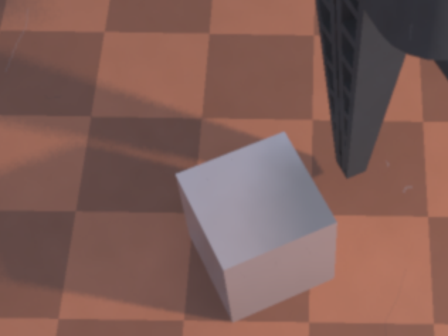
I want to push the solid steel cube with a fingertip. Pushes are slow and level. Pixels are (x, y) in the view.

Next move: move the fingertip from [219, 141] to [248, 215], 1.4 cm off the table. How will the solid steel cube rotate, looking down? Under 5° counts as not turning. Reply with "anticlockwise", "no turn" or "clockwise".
no turn
